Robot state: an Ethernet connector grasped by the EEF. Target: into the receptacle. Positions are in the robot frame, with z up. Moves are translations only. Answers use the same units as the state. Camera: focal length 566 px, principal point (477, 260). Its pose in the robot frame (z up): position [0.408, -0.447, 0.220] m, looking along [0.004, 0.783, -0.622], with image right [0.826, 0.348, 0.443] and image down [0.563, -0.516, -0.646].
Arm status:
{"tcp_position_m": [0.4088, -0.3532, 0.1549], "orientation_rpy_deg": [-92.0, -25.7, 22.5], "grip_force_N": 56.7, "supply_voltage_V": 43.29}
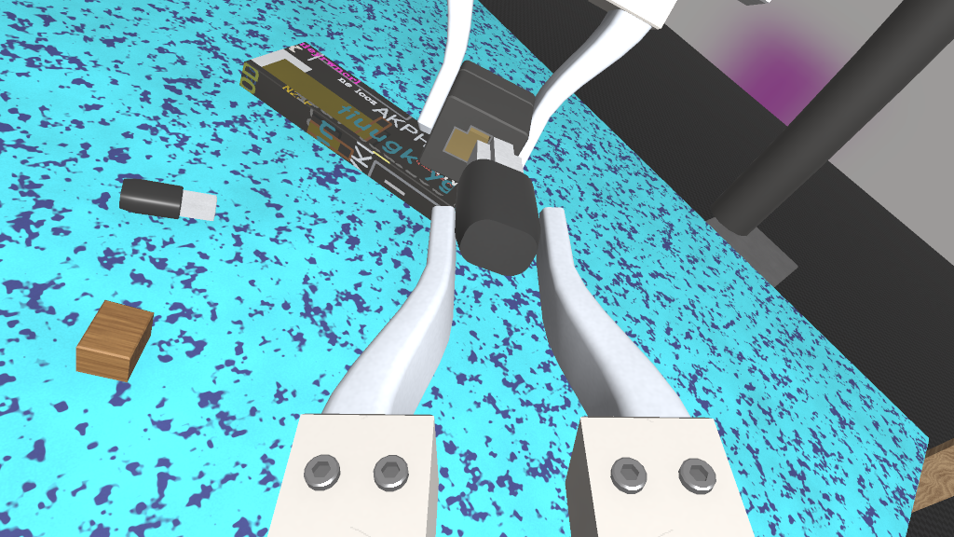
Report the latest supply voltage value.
43.29 V

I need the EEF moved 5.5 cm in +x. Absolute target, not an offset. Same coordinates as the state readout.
[0.4638, -0.3532, 0.1549]

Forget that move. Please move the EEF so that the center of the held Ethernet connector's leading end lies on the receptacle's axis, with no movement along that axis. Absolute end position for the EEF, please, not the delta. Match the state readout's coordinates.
[0.4034, -0.3545, 0.1528]
